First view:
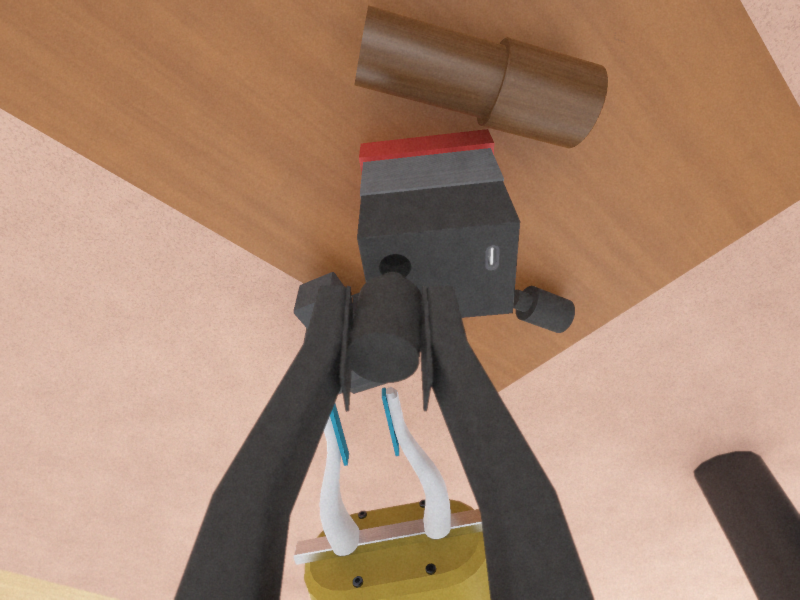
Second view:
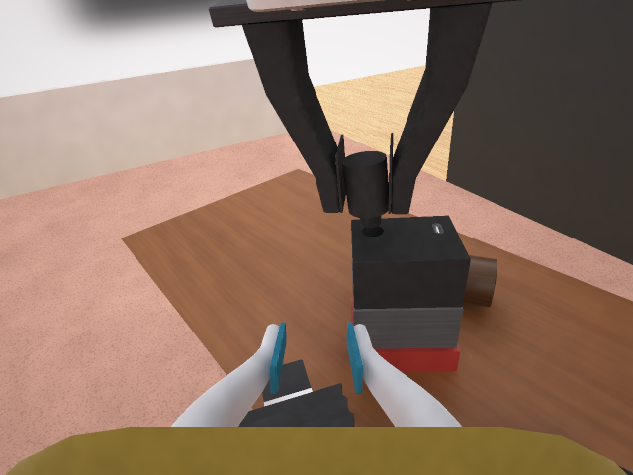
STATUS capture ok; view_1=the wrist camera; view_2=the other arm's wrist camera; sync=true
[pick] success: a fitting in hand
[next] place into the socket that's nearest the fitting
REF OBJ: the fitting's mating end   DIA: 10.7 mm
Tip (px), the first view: (393, 284)
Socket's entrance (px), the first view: (395, 267)
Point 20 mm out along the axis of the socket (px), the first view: (395, 306)
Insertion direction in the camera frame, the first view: [-0.02, -0.65, 0.76]
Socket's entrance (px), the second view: (372, 230)
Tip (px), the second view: (370, 222)
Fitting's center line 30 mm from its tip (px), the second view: (364, 166)
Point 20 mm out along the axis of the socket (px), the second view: (372, 195)
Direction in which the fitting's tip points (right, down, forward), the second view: [0.17, 0.84, 0.51]
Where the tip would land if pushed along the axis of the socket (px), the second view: (370, 233)
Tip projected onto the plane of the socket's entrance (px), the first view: (392, 272)

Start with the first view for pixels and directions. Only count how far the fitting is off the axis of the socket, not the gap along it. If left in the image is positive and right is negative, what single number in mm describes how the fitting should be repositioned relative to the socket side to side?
-1 mm

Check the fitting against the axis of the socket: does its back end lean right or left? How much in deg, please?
Left, 5°

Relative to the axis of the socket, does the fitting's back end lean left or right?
Left

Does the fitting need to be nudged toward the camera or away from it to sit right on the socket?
Toward it

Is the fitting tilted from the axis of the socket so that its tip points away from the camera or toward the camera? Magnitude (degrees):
Away, 1°
